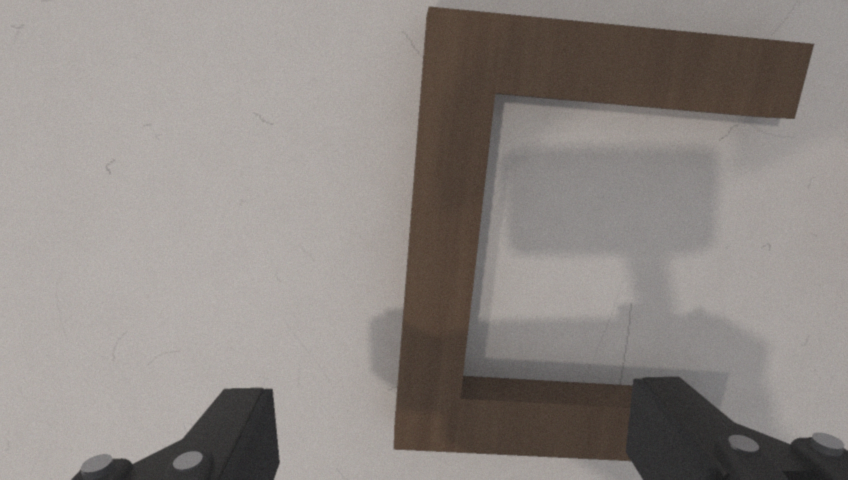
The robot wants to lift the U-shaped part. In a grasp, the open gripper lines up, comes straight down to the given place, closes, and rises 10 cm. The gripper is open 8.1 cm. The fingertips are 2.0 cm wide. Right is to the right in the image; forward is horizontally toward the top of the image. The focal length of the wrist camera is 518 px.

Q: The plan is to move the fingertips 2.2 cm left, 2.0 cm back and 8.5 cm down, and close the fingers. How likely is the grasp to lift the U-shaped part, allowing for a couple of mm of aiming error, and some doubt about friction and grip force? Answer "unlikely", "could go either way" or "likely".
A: likely

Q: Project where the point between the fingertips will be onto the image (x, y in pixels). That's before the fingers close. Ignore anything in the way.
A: (378, 339)
